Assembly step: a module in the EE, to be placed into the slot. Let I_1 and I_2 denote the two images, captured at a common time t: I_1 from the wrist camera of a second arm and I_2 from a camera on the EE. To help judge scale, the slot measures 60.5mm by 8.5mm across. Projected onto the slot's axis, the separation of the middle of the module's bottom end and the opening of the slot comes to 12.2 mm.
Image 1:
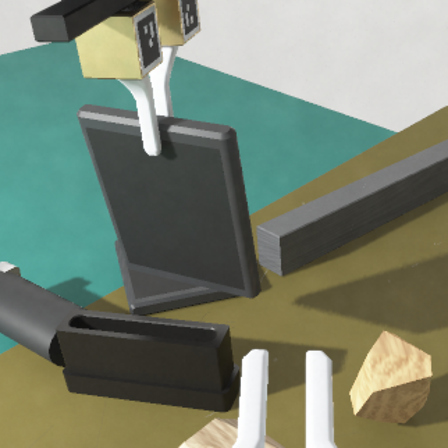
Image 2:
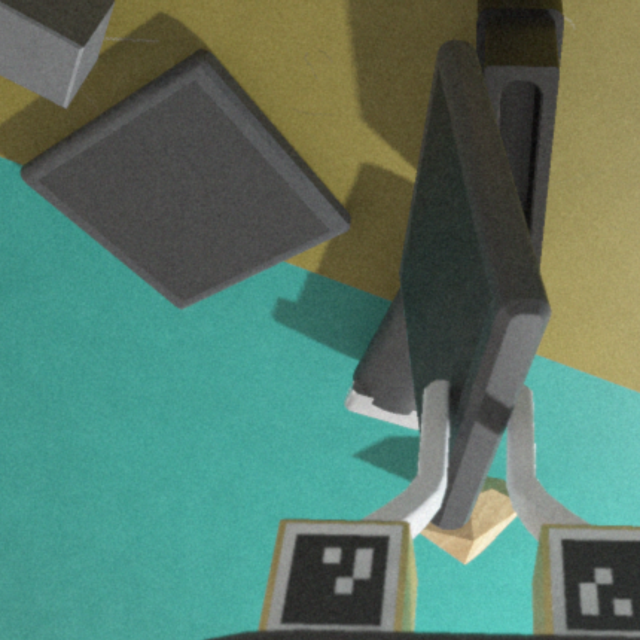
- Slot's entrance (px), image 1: (141, 327)
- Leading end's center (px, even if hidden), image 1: (192, 279)
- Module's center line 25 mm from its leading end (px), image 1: (179, 228)
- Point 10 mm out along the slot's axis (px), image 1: (137, 306)
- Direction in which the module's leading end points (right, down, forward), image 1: [0.10, 0.67, 0.74]
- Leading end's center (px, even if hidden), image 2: (432, 174)
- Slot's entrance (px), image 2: (514, 202)
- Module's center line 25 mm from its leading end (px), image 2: (447, 253)
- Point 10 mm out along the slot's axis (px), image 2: (514, 230)
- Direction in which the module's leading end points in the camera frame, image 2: [-0.15, -0.79, 0.60]
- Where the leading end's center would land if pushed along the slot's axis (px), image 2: (435, 141)
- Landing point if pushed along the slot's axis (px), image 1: (196, 305)

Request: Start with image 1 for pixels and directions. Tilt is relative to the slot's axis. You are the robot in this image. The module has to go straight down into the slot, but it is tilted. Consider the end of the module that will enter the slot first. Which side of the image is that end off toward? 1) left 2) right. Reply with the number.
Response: 2

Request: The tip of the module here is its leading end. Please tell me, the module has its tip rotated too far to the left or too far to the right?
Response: Too far to the right.

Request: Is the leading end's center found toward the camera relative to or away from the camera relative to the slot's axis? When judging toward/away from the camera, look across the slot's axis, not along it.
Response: Away

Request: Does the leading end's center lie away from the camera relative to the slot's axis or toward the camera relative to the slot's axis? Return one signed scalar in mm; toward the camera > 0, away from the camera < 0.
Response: -9.3

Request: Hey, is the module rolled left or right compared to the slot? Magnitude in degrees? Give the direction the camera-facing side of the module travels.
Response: 11 degrees left

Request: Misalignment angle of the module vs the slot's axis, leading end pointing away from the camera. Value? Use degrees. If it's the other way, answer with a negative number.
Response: +8

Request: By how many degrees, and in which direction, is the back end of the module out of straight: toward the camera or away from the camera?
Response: 8°, toward the camera

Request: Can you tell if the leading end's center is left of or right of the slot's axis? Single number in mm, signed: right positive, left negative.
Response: +22.6

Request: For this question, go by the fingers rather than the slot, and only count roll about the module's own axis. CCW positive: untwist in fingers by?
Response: +11°

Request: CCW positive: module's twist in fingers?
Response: -11°

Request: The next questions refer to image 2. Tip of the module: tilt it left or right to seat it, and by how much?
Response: Right by 10°

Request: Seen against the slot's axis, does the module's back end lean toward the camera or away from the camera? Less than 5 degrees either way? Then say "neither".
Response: neither
